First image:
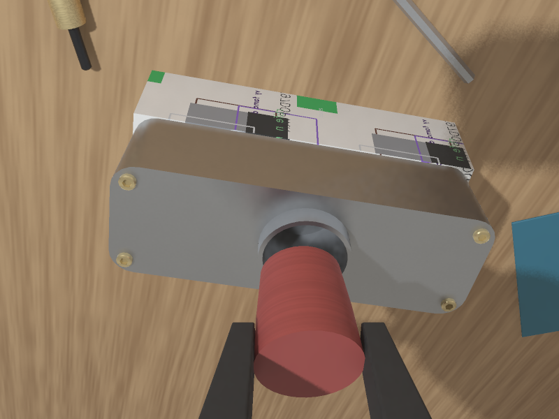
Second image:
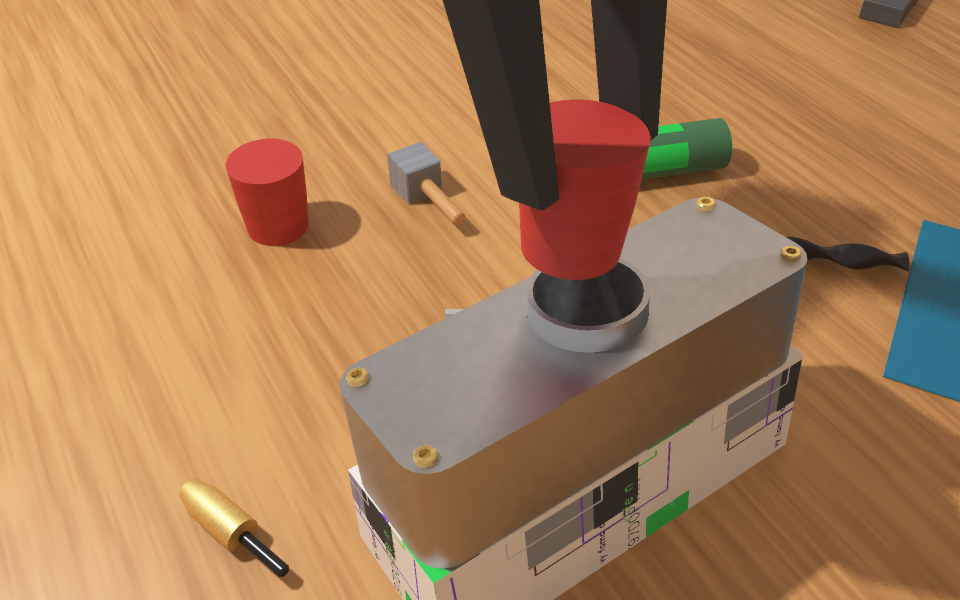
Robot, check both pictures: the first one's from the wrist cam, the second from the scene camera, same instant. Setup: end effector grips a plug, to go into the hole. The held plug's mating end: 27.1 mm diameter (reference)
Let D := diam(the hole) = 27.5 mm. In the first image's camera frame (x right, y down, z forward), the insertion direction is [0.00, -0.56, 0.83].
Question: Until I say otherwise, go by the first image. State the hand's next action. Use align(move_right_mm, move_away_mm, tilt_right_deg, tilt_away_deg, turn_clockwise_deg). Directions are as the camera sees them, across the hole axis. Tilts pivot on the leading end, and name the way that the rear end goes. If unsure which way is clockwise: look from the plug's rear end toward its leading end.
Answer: align(1.6, 4.0, -2, -6, 0)
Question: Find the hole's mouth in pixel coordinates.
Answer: [304, 259]
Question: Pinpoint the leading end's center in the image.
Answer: [300, 275]
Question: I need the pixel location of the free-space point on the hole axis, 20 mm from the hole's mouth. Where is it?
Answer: [307, 302]
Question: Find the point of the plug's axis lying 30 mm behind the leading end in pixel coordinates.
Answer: [308, 359]
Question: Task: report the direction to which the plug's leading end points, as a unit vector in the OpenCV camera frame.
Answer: [-0.04, -0.63, 0.77]
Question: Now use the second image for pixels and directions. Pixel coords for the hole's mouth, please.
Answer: [587, 289]
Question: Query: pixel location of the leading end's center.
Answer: [570, 247]
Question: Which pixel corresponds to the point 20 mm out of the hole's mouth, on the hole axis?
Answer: [588, 223]
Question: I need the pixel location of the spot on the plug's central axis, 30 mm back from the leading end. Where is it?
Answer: [583, 140]
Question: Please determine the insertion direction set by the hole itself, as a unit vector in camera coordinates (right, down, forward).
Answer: [0.07, 0.77, 0.64]
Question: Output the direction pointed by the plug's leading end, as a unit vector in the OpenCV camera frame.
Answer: [-0.02, 0.74, 0.67]
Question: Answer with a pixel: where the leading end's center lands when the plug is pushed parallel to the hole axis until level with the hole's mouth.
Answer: [570, 286]
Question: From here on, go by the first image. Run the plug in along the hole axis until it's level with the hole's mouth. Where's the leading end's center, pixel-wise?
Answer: [299, 250]
